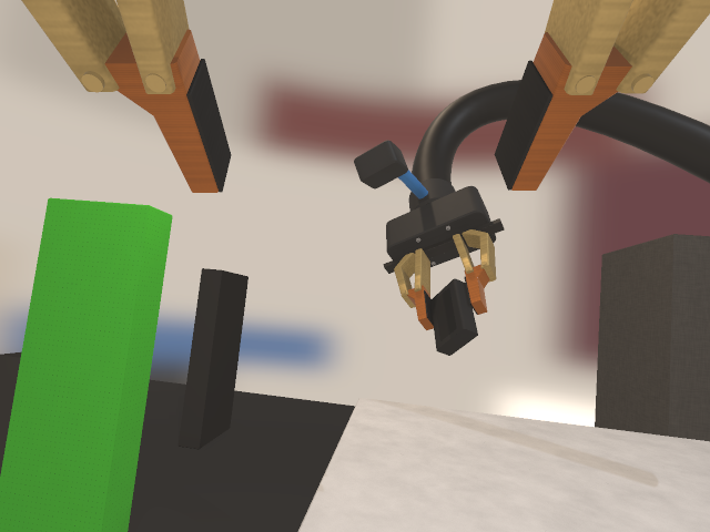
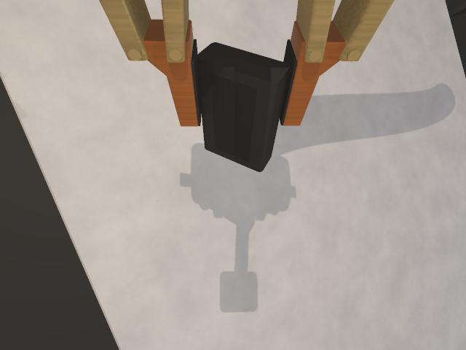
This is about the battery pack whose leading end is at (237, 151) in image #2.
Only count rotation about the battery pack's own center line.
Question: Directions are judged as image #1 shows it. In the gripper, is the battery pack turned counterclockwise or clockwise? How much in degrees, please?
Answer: Counterclockwise, 30.3°
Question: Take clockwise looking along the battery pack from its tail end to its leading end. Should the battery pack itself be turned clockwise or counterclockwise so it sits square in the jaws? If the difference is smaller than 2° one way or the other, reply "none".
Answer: Counterclockwise
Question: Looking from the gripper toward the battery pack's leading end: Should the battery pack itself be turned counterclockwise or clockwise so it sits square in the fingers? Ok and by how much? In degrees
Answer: Counterclockwise, 30.3°
